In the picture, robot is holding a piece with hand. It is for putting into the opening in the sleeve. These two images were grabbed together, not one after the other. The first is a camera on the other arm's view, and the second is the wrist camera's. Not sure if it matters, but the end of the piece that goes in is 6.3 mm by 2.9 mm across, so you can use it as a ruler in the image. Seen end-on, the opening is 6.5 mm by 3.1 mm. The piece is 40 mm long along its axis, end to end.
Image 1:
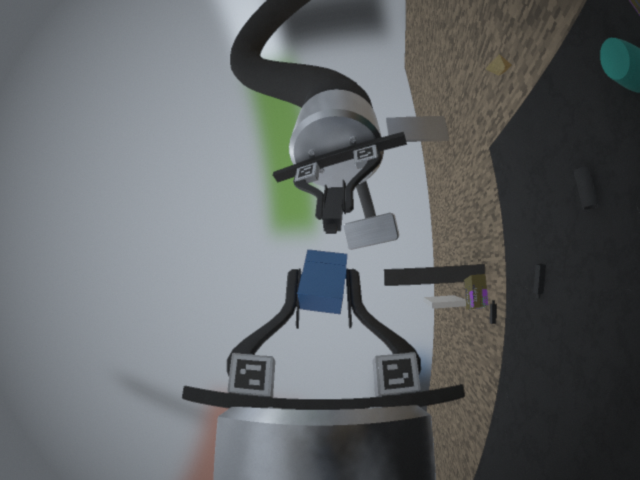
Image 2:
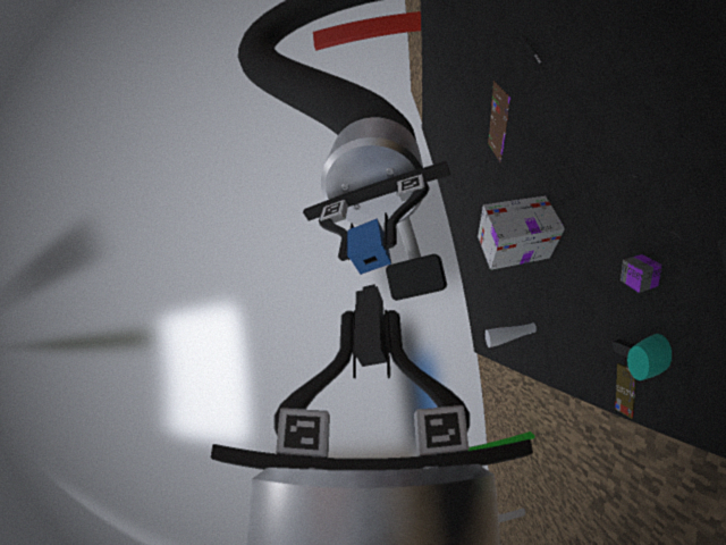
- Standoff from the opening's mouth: 22.2 mm
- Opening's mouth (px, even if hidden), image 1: (327, 260)
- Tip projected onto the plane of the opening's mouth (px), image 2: (366, 256)
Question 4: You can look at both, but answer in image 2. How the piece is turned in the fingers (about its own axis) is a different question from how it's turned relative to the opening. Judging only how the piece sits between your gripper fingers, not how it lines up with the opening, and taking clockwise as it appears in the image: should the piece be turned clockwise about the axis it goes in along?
Yes
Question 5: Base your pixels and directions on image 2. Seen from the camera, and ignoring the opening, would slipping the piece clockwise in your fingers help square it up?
Yes
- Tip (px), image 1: (330, 232)
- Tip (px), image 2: (369, 287)
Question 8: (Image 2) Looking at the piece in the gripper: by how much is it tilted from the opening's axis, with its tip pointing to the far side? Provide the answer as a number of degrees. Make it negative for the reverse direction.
5
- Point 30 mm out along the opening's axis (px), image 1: (333, 218)
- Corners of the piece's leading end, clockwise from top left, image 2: (362, 286), (375, 283), (376, 288), (364, 291)
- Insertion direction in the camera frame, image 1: [-0.14, 0.75, -0.65]
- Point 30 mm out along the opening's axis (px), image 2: (374, 303)
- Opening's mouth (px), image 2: (370, 260)
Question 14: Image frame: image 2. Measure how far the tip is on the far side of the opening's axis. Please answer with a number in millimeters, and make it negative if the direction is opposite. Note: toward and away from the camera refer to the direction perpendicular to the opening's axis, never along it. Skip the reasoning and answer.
-2.9
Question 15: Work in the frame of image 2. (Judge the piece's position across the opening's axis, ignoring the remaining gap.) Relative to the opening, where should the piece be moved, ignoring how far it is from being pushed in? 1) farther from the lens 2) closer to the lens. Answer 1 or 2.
1
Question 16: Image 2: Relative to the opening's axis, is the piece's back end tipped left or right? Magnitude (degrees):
Left, 3°
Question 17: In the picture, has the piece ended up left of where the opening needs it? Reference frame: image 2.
Yes
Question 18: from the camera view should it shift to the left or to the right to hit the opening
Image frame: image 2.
to the right
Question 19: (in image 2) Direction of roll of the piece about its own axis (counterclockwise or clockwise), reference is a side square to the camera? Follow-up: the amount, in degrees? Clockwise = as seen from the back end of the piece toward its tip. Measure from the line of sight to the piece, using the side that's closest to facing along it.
Hard to tell from this view: probably between 5° counterclockwise and 35° counterclockwise. A closer look or another angle would help.
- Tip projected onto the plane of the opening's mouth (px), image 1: (325, 264)
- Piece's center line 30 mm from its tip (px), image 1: (335, 201)
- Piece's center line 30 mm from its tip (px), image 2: (370, 338)
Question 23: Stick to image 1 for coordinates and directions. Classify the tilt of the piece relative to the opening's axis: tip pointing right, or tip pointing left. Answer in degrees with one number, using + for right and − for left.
0
